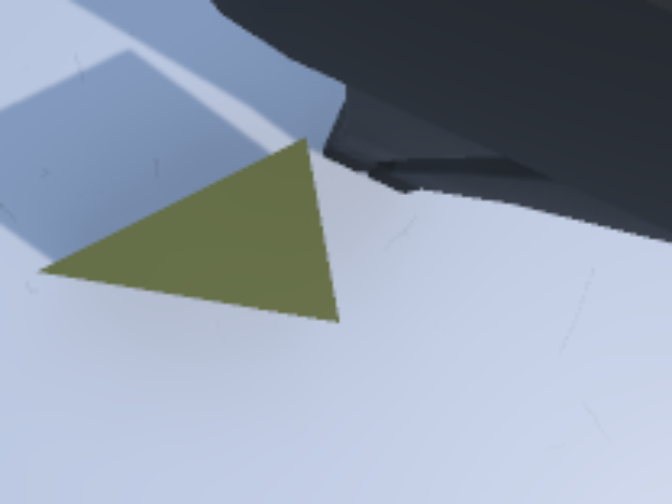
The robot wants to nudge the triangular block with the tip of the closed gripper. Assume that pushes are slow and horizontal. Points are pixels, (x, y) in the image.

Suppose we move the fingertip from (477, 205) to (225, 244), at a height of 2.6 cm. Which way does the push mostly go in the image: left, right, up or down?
left

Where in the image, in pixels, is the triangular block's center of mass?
(223, 244)

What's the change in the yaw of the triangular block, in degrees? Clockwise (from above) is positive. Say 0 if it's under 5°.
0
